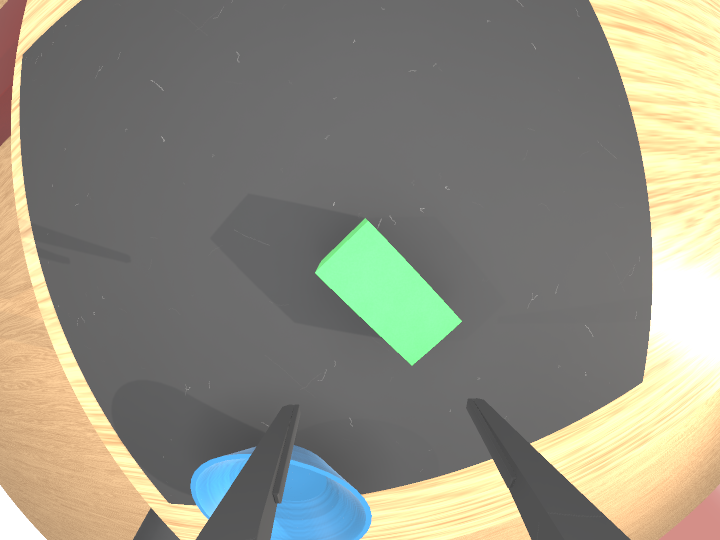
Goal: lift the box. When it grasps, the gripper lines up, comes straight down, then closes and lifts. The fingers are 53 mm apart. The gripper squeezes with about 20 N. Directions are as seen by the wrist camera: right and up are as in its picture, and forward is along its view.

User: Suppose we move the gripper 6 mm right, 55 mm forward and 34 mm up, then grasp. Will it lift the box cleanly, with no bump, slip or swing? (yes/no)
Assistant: yes

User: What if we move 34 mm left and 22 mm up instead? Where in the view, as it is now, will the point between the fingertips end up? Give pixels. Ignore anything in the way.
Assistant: (272, 341)

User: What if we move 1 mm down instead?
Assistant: (385, 411)
